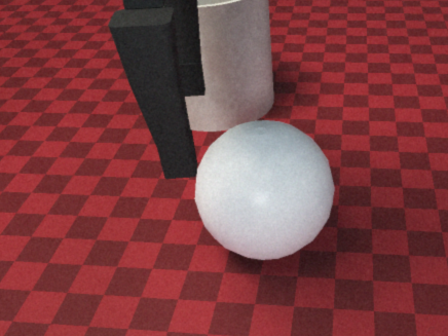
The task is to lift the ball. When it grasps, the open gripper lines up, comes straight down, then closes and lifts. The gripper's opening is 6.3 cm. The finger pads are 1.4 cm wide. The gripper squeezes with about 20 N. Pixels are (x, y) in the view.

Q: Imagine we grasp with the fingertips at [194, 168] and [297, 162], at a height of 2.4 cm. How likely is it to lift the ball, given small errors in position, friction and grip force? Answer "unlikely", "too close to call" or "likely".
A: unlikely
